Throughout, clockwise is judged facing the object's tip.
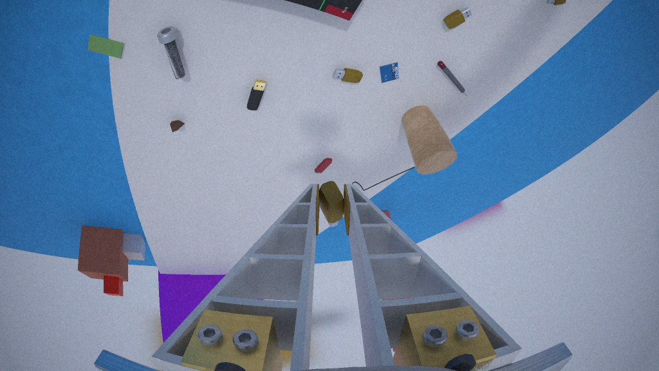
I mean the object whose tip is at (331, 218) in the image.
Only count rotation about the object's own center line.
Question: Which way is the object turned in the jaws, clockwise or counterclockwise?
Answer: Clockwise
